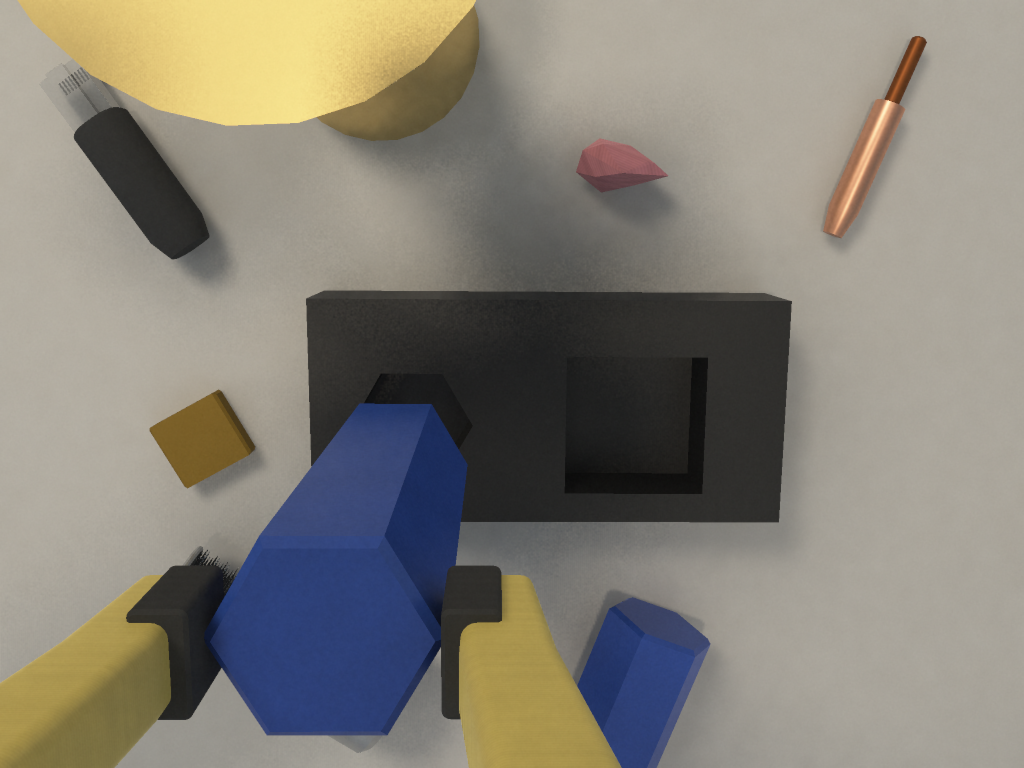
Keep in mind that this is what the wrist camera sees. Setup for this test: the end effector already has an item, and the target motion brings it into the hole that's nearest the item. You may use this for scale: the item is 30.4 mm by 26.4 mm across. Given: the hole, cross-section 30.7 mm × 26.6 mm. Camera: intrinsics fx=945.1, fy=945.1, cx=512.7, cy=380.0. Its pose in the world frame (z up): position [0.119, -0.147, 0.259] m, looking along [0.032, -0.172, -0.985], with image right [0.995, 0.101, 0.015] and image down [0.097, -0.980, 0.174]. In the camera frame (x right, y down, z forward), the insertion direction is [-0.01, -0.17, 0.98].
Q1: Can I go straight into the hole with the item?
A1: Yes. It's lined up and straight, so slide it straight in.

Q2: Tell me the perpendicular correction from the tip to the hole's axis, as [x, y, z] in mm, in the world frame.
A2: [0.0, 0.0, 0.0]

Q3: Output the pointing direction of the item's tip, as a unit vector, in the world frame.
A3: [0.00, -0.01, -1.00]

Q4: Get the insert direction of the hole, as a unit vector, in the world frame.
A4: [0.00, 0.00, -1.00]

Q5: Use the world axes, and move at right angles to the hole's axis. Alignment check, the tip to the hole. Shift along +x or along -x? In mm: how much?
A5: 0.0 mm

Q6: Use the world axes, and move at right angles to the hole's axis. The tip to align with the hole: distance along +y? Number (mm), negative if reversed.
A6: 0.0

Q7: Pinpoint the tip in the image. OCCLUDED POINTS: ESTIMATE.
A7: (396, 462)

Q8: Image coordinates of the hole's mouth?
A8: (412, 425)

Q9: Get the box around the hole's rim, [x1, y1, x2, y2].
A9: [354, 373, 469, 476]

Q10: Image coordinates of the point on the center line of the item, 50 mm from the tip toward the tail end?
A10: (365, 539)

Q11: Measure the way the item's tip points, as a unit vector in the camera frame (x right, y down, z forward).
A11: [-0.02, -0.16, 0.99]

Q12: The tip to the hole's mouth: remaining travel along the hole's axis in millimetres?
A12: Hard to tell when looking along the axis: roughly 15 to 40 mm. A look from the side would settle it.

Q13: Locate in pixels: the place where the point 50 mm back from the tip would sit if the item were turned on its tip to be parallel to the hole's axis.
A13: (364, 542)

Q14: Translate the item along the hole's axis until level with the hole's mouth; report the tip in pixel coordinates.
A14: (412, 425)

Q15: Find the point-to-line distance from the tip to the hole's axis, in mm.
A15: 0.0 mm

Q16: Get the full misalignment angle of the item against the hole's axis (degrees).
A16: 1°
